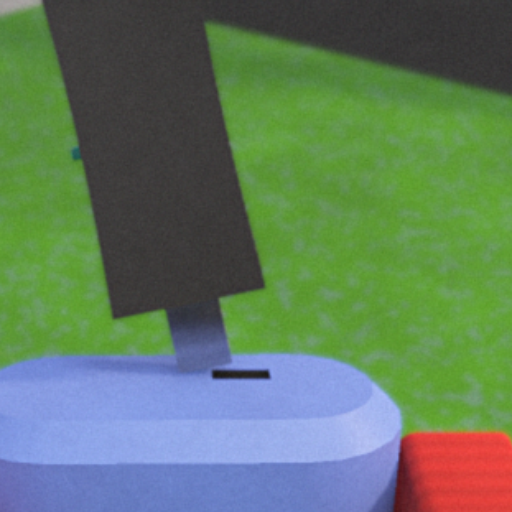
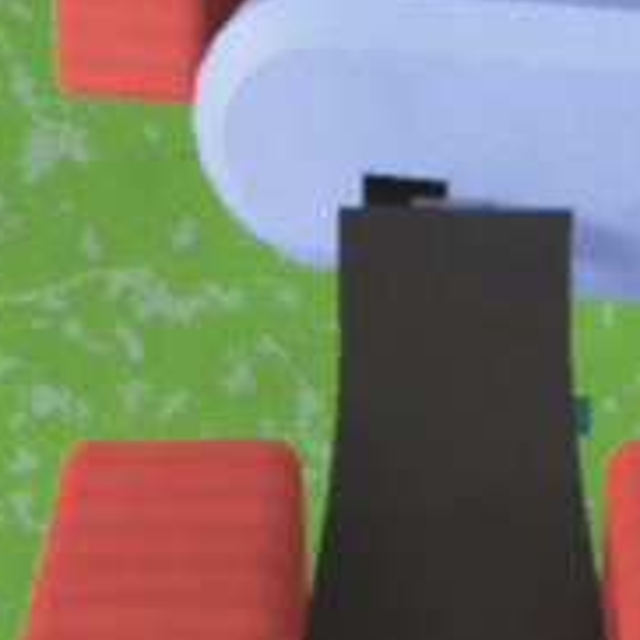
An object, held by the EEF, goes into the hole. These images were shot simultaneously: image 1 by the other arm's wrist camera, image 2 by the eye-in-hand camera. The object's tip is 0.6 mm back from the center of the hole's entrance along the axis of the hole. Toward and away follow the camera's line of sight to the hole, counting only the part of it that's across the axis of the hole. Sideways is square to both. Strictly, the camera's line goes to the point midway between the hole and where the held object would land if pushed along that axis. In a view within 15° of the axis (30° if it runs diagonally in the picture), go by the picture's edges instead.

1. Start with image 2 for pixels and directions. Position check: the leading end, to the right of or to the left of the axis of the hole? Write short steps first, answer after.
Leading end at [453, 211], hole at [404, 193]
Gap along the axis ≈ 0.6 mm
Pushed straight in, it lands at [455, 206]
Its miss has a component of 51.3 px to the right
Scale that way ≈ 19.35 px/mm
Offset = 51.3 / 19.35 = 2.7 mm
=> right
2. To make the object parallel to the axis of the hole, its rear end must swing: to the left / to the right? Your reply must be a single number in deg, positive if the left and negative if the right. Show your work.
Leading end at [453, 211]
30 mm back along its center line: [454, 591]
If it were straight, that would be at [297, 545]
The difference has a component of 161.4 px to the right
At about 25.11 px/mm, that's 161.4 / 25.11 = 6.4 mm
Its rear end leans asin(6.4 / 30) = 12° that way, so its leading end points to the left
=> 12
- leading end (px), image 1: [206, 365]
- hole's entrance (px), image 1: [240, 374]
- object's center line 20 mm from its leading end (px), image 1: [148, 105]
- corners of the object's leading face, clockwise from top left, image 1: [180, 366], [232, 356], [232, 363], [179, 373]
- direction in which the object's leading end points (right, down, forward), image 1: [0.22, 0.91, 0.35]
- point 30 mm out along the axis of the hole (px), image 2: [236, 519]
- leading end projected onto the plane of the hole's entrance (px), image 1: [205, 372]
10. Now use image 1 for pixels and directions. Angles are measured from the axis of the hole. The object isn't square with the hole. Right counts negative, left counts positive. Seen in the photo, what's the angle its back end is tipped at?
12°
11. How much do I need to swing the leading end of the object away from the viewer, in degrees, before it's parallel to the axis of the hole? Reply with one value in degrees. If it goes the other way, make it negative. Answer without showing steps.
3
